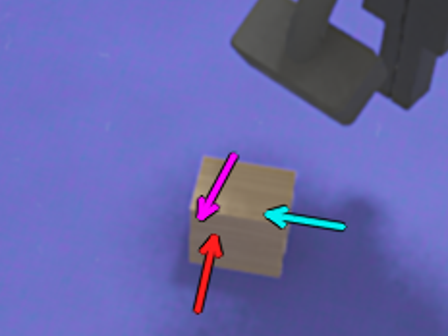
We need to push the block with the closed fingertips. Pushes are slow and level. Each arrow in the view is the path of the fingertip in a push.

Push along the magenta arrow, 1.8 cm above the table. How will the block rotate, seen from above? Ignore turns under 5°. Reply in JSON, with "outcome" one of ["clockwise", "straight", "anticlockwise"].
{"outcome": "anticlockwise"}
